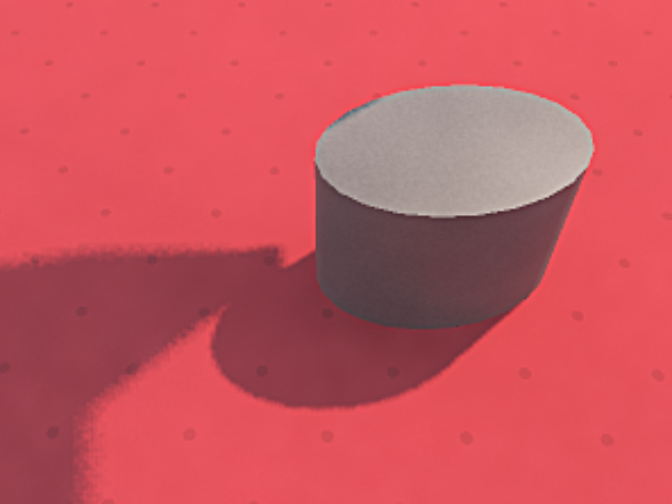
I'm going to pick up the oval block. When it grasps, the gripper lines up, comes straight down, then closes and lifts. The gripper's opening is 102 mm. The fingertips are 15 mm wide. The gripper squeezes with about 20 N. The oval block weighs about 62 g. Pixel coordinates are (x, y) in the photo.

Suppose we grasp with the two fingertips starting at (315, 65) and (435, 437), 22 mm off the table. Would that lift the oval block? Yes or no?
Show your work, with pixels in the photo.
Way in: clear.
The fingers overlap it by 21 mm from their tips.
Width at the pads: 32 mm
Once gripped, the pads press on it about 15° from head-on.
Weight: about 62 g
Center of mass: (441, 210), 18 mm horizontally from the middle of where it's gripped
The pads can hold that.
Answer: Yes
